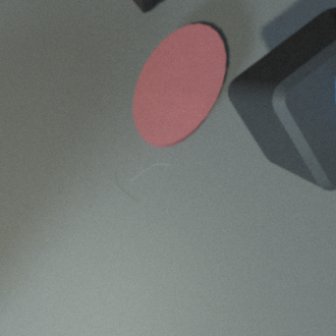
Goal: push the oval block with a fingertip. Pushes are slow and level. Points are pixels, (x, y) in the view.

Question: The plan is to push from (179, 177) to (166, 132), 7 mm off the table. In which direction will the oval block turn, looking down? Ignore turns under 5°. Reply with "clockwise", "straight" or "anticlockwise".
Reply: clockwise
